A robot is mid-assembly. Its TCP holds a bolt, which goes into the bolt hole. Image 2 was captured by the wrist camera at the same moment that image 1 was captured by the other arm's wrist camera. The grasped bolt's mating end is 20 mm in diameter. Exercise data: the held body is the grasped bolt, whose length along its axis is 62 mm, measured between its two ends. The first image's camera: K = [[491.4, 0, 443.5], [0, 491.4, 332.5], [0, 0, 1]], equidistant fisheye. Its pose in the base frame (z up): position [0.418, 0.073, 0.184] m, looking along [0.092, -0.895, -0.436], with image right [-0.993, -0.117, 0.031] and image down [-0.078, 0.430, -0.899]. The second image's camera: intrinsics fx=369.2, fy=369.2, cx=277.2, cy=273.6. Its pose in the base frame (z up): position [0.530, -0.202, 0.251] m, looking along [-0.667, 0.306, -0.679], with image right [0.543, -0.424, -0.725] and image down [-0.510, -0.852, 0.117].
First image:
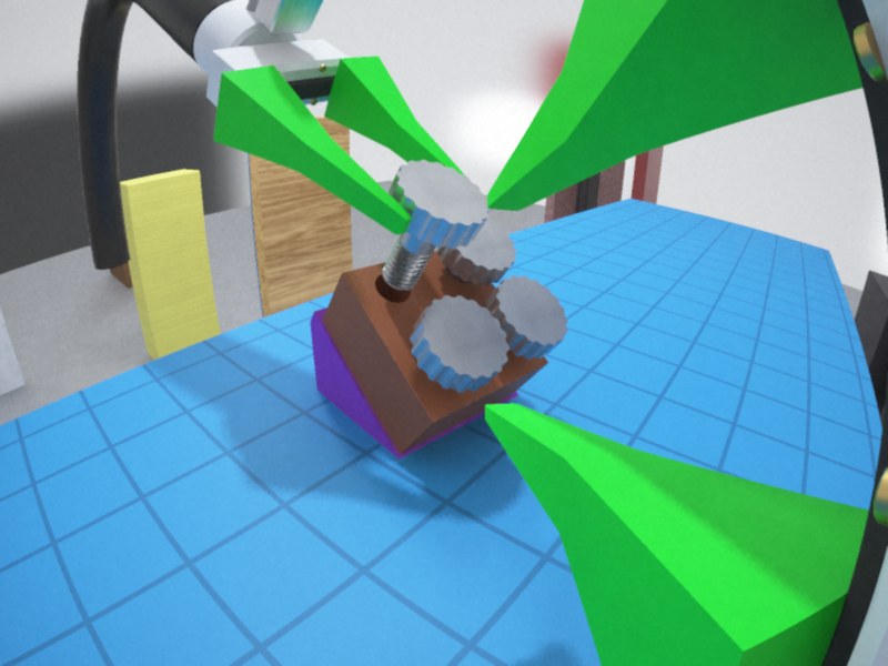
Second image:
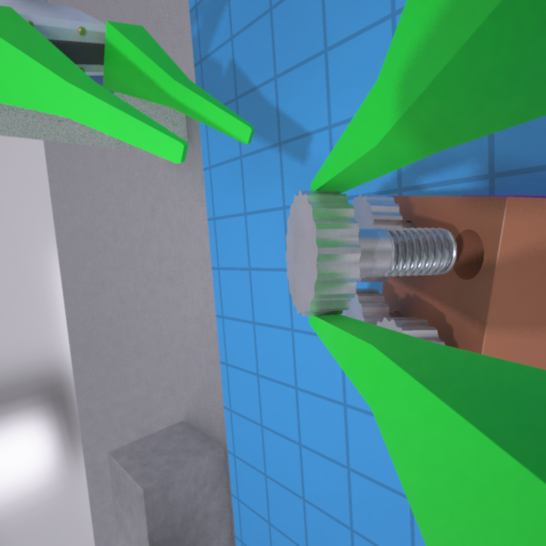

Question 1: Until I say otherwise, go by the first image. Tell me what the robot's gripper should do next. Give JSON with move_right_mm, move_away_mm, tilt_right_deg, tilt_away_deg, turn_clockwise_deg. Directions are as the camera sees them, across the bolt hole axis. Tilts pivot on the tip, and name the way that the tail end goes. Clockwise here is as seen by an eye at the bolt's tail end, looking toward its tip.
{"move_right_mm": -0.1, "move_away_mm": 1.5, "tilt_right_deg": 2, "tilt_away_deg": -3, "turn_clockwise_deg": 0}
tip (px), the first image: (398, 277)
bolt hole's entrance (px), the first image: (393, 287)
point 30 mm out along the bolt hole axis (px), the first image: (412, 253)
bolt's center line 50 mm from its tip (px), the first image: (434, 209)
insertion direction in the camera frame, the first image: [-0.42, 0.53, 0.74]
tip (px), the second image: (442, 251)
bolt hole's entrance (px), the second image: (466, 254)
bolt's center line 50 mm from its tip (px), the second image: (329, 253)
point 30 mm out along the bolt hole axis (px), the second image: (399, 253)
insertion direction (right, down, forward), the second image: [0.99, 0.01, 0.14]
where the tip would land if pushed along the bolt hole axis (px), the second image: (465, 251)
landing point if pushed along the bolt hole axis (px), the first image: (392, 289)
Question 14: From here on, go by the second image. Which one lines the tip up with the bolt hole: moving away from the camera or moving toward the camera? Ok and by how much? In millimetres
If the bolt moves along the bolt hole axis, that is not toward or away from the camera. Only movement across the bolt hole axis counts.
toward, 0.8 mm
